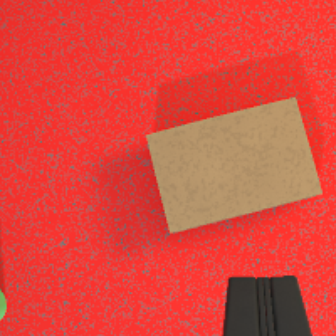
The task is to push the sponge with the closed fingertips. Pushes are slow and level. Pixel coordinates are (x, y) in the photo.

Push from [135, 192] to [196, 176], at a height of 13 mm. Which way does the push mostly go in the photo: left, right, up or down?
right

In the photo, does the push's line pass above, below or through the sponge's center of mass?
Through it

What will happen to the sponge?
It slides along with almost no turn.
